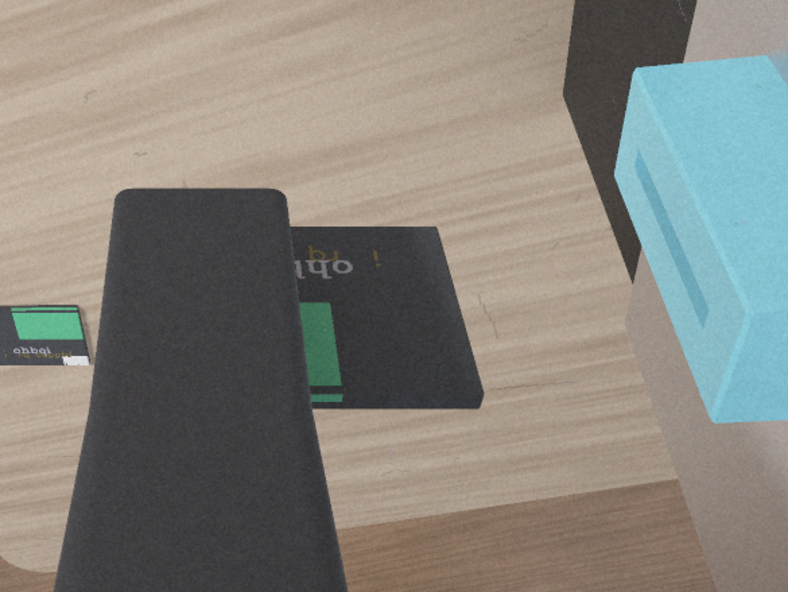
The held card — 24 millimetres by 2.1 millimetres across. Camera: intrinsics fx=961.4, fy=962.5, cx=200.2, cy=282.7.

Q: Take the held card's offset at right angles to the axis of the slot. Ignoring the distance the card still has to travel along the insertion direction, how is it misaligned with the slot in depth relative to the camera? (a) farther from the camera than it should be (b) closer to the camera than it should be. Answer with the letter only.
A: b
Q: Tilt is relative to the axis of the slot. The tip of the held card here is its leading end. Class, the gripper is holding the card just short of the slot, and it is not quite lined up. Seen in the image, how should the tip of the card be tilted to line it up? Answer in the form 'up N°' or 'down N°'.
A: up 3.9°
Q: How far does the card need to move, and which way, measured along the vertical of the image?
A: 6.5 mm toward the top
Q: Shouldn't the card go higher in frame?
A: Yes
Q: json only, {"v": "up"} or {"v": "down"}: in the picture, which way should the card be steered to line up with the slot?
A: {"v": "up"}
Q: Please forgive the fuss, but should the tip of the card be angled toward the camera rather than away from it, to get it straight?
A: Yes
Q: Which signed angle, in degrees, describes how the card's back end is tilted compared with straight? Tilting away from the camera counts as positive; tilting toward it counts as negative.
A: -8.5°
